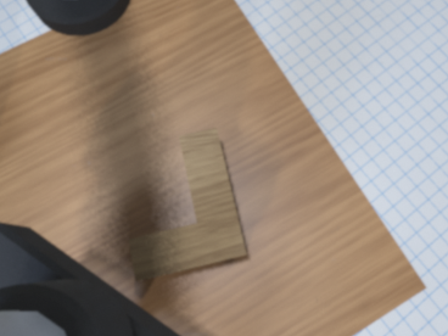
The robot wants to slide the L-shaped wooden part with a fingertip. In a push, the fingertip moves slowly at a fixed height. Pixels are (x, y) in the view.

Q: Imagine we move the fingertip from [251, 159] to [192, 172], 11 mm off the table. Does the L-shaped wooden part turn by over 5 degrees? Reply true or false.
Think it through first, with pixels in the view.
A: In the view, it goes mostly left.
The center of mass is at [198, 214].
The push's line passes above the center of mass.
Pushing left, above the center of mass, turns it counterclockwise.
Answer: true
